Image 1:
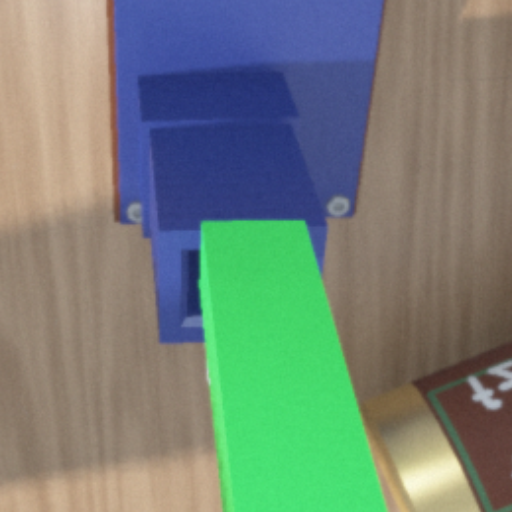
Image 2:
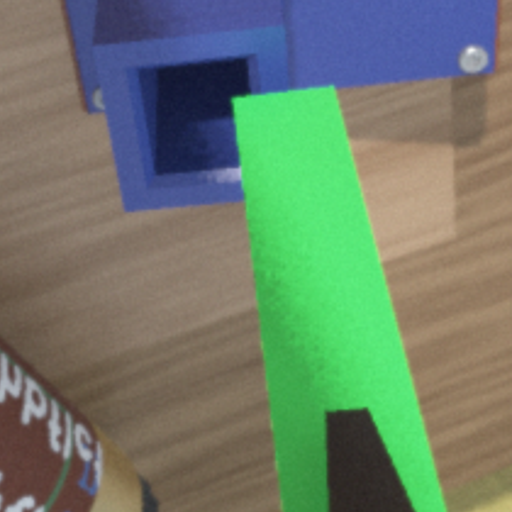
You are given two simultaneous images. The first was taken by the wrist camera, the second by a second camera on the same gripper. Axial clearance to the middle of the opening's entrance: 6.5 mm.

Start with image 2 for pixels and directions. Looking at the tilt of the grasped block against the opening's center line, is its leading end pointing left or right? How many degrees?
1 deg left

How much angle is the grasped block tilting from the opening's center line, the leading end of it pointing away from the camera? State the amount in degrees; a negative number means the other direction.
2

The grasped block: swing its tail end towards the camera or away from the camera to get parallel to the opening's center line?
Away

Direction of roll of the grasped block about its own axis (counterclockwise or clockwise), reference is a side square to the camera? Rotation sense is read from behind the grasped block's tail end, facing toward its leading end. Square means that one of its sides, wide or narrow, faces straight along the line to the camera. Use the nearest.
Clockwise

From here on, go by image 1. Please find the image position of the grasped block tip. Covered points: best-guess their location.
(250, 251)

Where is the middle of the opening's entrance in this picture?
(240, 287)

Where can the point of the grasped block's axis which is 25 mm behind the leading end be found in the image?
(264, 328)

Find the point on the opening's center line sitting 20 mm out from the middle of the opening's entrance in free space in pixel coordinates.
(252, 348)

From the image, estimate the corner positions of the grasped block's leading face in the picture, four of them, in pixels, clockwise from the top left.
(206, 222), (298, 221), (293, 279), (204, 280)

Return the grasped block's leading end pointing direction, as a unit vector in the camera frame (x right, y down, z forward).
[0.00, -0.55, 0.83]

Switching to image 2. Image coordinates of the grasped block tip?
(286, 141)

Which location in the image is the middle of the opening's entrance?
(199, 124)

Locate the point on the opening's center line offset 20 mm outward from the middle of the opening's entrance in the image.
(201, 198)

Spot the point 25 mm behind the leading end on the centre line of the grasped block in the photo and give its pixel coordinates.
(304, 236)

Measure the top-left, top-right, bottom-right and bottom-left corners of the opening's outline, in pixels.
(136, 74), (247, 63), (259, 171), (154, 181)

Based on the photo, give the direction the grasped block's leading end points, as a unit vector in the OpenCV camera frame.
[0.00, -0.55, 0.83]

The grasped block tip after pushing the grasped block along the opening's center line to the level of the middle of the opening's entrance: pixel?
(283, 119)

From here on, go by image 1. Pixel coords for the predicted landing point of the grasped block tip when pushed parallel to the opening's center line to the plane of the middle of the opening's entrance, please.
(246, 233)

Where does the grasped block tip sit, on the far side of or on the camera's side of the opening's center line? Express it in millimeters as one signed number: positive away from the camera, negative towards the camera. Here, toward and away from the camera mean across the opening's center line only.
-14

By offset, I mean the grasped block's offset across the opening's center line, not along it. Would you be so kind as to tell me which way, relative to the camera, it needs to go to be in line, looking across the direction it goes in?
Away from the camera
